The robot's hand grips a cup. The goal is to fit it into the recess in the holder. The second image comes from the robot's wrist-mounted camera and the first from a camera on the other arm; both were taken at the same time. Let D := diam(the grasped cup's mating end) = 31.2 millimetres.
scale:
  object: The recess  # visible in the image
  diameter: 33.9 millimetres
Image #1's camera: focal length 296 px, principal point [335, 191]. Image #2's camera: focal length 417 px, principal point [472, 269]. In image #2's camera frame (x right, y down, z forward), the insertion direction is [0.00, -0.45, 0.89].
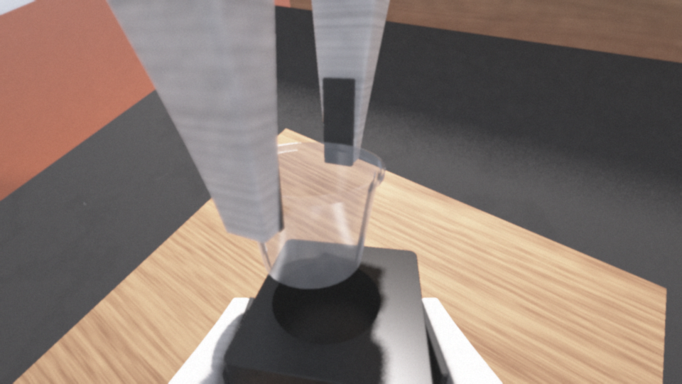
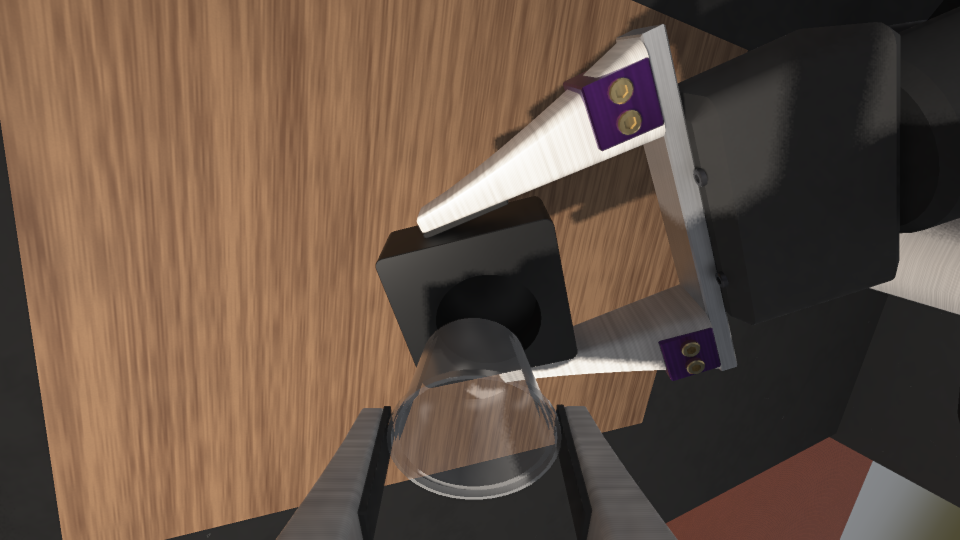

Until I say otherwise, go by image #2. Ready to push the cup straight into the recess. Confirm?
No. Move the cup 5.3 mm right and 6.9 mm towards the camera. Then slide it straight in.
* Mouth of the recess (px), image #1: [326, 296]
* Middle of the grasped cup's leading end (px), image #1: [313, 253]
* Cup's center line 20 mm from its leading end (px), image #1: [310, 198]
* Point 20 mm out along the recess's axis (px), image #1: [325, 244]
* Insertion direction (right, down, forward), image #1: [0.00, 0.90, 0.44]
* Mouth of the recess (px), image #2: [488, 321]
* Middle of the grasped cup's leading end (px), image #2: [473, 360]
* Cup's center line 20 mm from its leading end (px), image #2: [473, 409]
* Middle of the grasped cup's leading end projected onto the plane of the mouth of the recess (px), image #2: [473, 339]
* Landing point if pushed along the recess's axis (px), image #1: [314, 279]

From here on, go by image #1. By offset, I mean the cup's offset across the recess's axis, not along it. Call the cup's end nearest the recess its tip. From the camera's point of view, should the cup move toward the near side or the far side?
Toward the near side.

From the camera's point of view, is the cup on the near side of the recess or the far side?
The far side.
